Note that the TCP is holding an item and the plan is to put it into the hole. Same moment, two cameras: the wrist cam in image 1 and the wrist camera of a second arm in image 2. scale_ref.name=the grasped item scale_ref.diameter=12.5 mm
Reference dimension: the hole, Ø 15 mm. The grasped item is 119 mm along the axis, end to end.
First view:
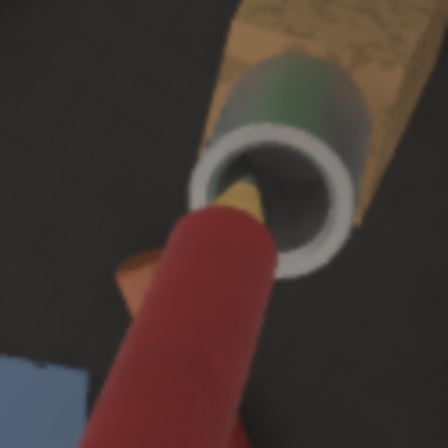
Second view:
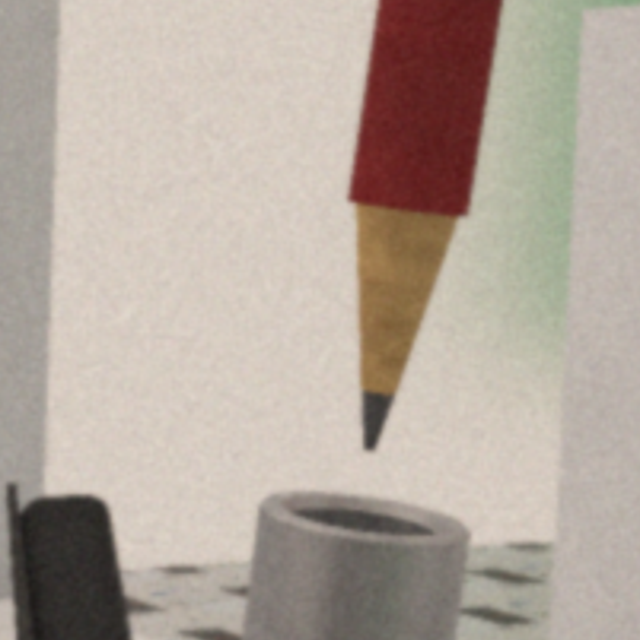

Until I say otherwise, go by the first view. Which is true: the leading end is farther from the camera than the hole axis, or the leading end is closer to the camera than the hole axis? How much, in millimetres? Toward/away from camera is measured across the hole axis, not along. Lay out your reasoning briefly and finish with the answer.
The first view: leading end at (249, 179), hole at (271, 203)
The second view: leading end at (369, 450), hole at (364, 514)
Let g be the gap along the axis, d the offset away from the first view's camera, and s the offset to the right in the first view
s ≈ -3.6 mm
In the first view it looks -2.1 mm out along the axis: 0.4 g + 0.92 d + 0.02 s = -2.1
In the second view it looks 6.9 mm out along the axis: 0.98 g - 0.17 d - 0.11 s = 6.9
Solving: g = 5.8 mm, d = -4.7 mm
=> Closer, 4.7 mm
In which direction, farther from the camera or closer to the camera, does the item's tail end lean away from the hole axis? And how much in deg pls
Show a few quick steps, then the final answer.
If it were straight, the item would be seen about 23° from end-on
It's seen about 21° from end-on
Its tail end leans 23 - 21 = 2° closer to the camera, so its leading end points farther from the camera
=> Closer, 2 deg
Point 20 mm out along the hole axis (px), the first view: (250, 266)
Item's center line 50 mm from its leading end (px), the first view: (190, 346)
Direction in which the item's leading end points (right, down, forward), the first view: [0.20, -0.44, 0.88]
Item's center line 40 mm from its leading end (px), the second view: (427, 78)
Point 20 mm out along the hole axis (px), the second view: (389, 327)
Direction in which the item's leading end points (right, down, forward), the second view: [-0.12, 0.98, 0.13]
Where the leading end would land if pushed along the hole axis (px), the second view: (362, 503)
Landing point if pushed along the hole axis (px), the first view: (255, 162)
